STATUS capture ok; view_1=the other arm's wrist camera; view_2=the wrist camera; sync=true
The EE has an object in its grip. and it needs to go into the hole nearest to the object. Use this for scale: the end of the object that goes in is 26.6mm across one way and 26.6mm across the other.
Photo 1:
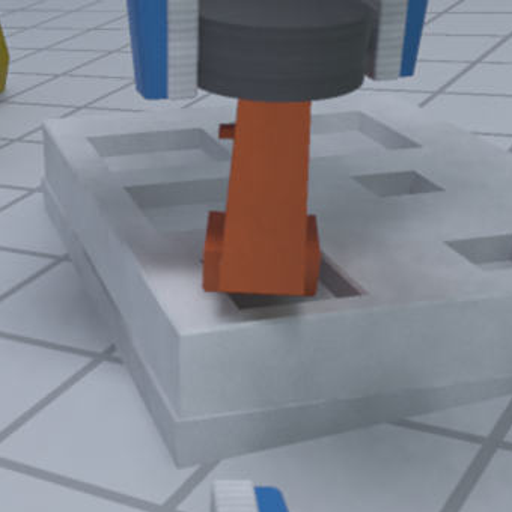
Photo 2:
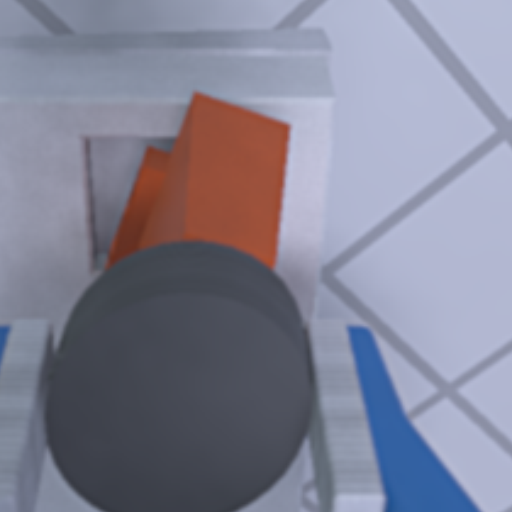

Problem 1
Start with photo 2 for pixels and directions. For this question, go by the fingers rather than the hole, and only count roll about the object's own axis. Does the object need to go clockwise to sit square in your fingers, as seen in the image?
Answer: No
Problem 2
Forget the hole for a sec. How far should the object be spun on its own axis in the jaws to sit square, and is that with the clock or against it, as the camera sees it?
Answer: 20 degrees against the clock
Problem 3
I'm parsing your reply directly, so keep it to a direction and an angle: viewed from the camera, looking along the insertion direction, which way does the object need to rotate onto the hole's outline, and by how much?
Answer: counterclockwise 20°
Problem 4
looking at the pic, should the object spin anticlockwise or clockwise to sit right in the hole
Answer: anticlockwise
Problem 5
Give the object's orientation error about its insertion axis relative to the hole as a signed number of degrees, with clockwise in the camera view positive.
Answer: 20°
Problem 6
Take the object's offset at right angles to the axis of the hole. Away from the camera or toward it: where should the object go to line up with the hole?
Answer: Toward it
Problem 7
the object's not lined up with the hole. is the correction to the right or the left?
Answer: to the left
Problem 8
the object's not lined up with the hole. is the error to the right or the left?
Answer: to the right
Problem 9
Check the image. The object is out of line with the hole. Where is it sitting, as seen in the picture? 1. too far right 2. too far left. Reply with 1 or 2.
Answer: 1
